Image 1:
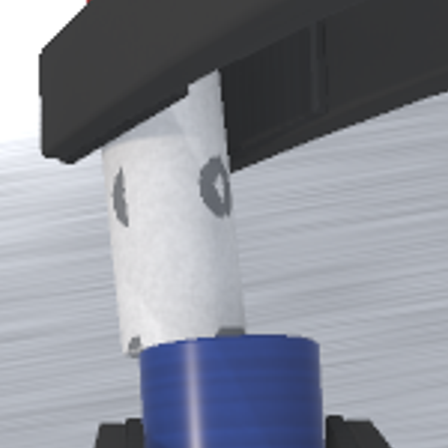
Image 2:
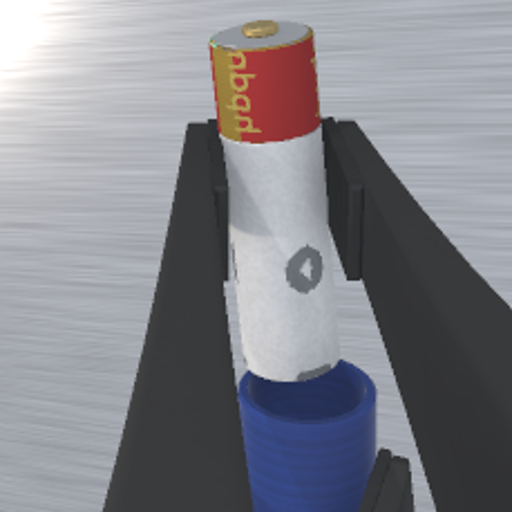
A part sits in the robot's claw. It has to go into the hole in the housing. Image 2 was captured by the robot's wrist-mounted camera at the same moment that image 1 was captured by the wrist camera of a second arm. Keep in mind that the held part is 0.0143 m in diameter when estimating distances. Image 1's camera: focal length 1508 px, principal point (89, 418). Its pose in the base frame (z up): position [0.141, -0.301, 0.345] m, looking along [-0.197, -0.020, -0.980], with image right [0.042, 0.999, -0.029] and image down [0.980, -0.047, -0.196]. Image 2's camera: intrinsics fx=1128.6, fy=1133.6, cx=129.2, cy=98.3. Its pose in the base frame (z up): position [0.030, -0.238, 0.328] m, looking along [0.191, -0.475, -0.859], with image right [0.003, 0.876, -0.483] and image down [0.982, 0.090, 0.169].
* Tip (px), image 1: (185, 350)
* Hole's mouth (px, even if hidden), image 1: (228, 347)
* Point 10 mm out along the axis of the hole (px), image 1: (223, 257)
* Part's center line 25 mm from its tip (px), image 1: (162, 134)
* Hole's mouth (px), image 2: (306, 386)
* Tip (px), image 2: (291, 357)
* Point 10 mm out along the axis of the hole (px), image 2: (305, 323)
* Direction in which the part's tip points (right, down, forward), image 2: [0.13, 0.95, 0.29]
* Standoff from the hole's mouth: 0.6 mm
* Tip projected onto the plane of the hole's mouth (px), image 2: (291, 361)
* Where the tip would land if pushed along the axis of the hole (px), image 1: (185, 355)

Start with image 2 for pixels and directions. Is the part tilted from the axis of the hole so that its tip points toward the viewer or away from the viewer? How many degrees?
Away, 1°

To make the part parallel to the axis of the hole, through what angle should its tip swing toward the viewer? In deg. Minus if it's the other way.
+1

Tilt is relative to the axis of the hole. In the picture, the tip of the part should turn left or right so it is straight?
left

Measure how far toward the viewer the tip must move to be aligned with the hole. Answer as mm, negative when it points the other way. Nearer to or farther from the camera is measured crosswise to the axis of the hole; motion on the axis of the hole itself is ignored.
+7.1

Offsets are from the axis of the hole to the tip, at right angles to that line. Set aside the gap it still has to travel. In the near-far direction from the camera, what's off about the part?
It's too far from the camera.

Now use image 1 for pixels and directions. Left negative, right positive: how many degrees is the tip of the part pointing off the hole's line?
3°

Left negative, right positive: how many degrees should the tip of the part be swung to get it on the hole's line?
-3°
